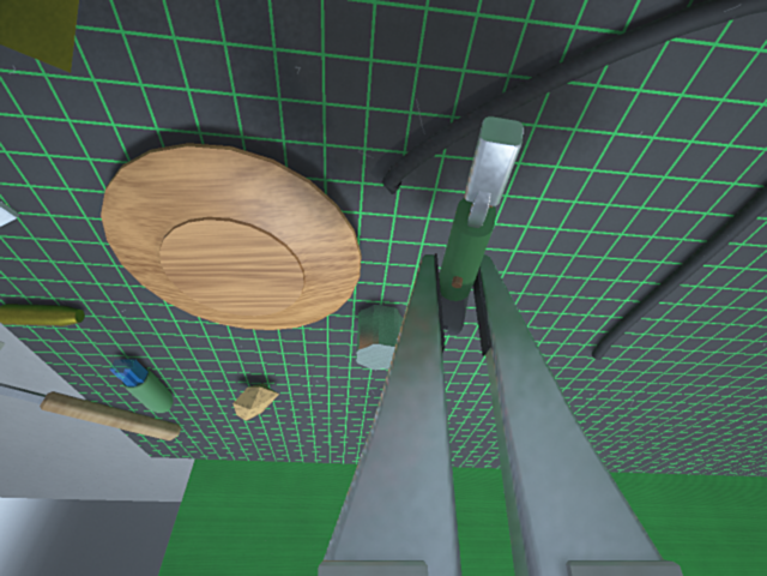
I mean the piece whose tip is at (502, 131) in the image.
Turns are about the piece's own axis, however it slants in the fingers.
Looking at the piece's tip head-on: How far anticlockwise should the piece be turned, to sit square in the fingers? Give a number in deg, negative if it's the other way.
15
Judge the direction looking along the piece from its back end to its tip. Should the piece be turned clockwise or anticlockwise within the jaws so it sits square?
clockwise
